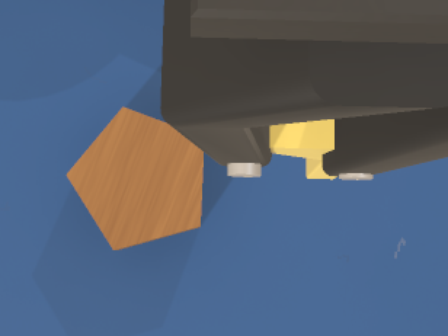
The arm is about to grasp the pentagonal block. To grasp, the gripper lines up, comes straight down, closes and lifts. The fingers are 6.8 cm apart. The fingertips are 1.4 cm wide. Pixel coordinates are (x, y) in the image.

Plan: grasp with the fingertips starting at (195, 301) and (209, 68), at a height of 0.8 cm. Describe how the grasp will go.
It's held firmly, and lifts cleanly.
